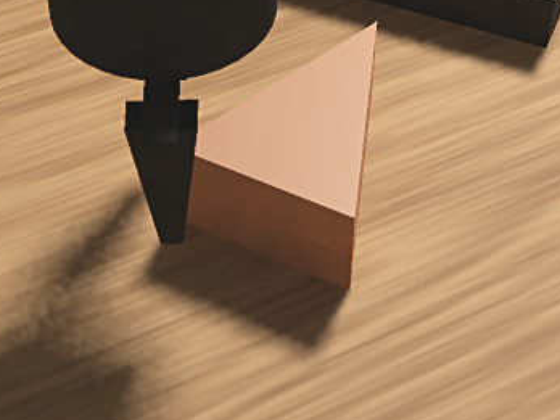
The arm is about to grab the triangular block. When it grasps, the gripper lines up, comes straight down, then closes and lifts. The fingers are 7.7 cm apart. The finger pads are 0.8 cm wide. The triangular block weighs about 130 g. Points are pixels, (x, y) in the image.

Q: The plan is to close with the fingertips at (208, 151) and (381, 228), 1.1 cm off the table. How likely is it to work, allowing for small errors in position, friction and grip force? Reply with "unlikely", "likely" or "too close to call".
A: likely
